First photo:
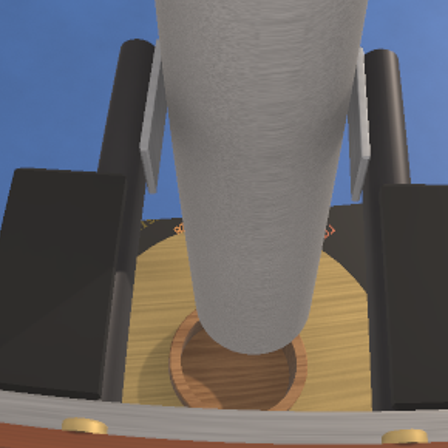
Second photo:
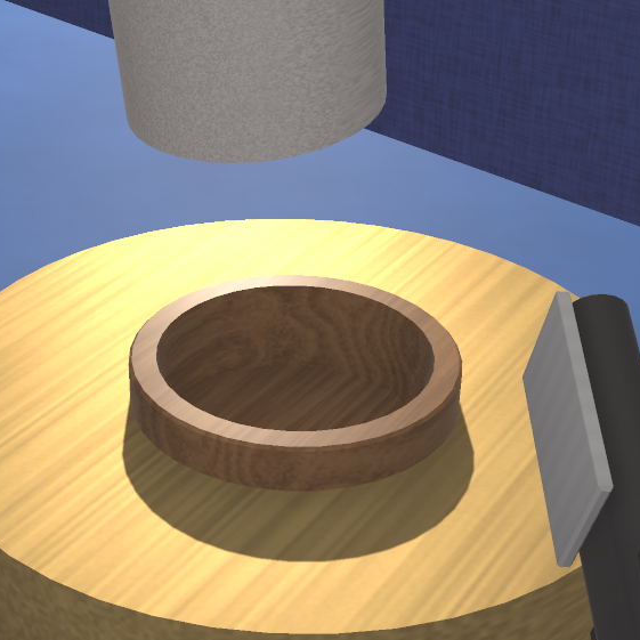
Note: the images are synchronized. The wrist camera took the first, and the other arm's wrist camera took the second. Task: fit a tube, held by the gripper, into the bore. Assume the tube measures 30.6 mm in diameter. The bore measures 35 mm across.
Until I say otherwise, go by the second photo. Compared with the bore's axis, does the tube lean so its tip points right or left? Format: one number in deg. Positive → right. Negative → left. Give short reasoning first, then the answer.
Tip at (255, 99)
10 mm back along its center line: (248, 19)
If it were straight, that would be at (256, 16)
The difference has a component of 8.2 px left
At about 8.81 px/mm, that's 8.2 / 8.81 = 0.9 mm
Its upper end leans asin(0.9 / 10) = 5° that way, so its tip points right
Answer: 5
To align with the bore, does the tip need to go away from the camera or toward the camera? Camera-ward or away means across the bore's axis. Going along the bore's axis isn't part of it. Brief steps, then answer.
The second photo: tip at (255, 99), bore at (294, 352)
The first photo: tip at (253, 300), bore at (239, 360)
Let g be the gap along the axis, d the offset away from the second photo's camera, and s the offset to the right in the second photo
s ≈ -5.3 mm
In the second photo it looks 29.5 mm out along the axis: 0.85 g + 0.52 d + 0.01 s = 29.5
In the first photo it looks 16.4 mm out along the axis: 0.32 g + 0.84 d - 0.44 s = 16.4
Solving: g = 32.0 mm, d = 4.6 mm
Answer: toward
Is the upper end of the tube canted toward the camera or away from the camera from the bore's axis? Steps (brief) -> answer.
Tip at (255, 99)
10 mm back along its center line: (248, 19)
If it were straight, that would be at (256, 16)
The difference has a component of 2.4 px toward the camera
At about 2.75 px/mm, that's 2.4 / 2.75 = 0.9 mm
Its upper end leans asin(0.9 / 10) = 5° that way, so its tip points away from the camera
Answer: toward
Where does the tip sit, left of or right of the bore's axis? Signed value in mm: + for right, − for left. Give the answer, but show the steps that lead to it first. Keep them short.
Tip at (255, 99), bore at (294, 352)
Gap along the axis ≈ 31.7 mm
Pushed straight in, it lands at (253, 331)
Its miss has a component of 41.7 px left
Scale that way ≈ 7.84 px/mm
Offset = 41.7 / 7.84 = 5.3 mm
Answer: -5.3
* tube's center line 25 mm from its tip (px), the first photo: (253, 261)
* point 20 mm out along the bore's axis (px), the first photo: (247, 339)
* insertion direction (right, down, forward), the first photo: [-0.20, 0.62, 0.76]
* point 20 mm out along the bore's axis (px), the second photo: (298, 208)
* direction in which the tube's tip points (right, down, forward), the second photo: [0.10, 0.81, 0.57]
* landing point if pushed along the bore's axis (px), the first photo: (239, 338)
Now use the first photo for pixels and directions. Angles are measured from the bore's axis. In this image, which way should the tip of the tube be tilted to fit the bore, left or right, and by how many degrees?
Left, 7 degrees
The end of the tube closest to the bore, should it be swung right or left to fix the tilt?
It should be swung left.
